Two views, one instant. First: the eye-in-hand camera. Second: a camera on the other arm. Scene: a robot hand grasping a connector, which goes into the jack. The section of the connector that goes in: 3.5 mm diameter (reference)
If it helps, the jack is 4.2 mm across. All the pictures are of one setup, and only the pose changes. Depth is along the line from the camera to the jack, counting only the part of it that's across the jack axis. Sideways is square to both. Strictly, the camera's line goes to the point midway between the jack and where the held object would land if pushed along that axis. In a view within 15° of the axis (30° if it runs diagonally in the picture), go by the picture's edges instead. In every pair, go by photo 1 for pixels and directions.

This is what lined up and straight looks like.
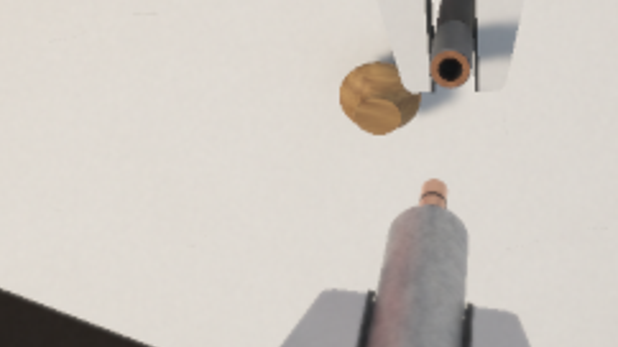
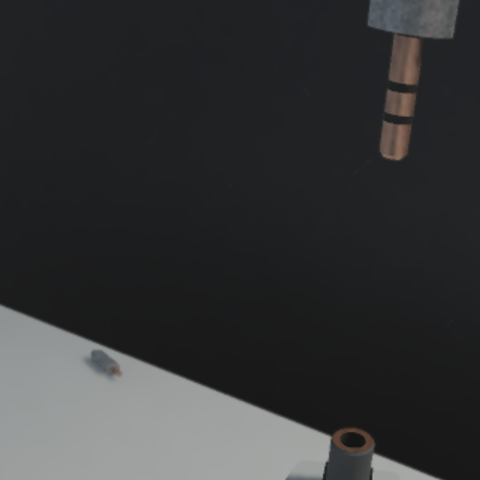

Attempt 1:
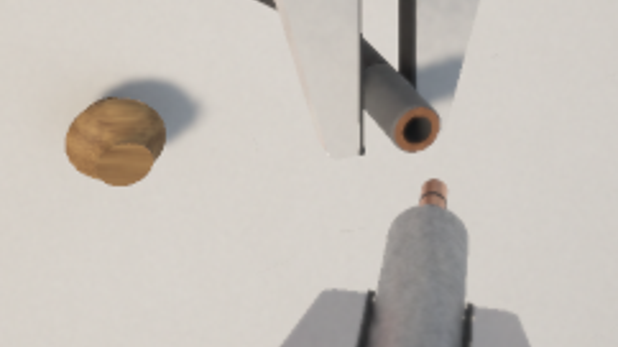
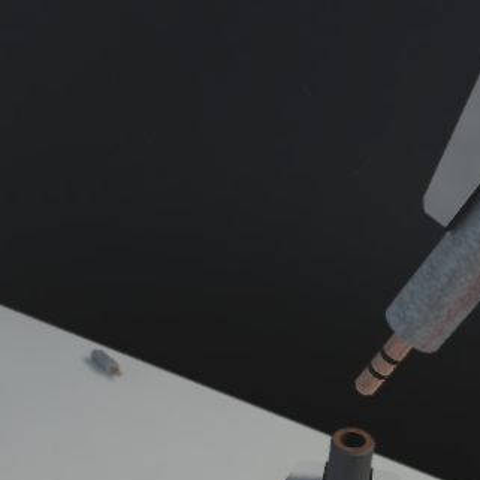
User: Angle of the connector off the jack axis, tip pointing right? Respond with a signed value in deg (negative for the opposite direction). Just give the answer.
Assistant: 19
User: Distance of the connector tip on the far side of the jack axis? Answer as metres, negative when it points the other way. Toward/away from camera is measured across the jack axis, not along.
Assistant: 0.0044
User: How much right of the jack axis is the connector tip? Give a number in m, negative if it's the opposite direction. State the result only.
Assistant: -0.0035
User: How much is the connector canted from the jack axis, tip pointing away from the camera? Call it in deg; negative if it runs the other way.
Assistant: 19
